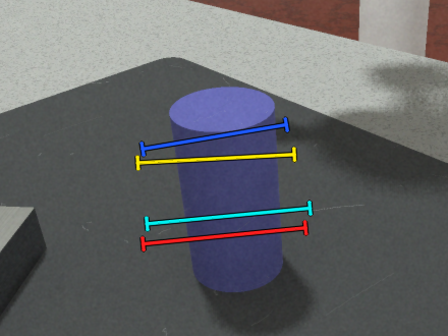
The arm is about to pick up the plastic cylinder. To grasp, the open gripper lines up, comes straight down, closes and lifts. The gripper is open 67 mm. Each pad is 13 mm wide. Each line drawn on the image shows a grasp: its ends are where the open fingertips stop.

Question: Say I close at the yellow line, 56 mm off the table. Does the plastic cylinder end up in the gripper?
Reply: Yes.
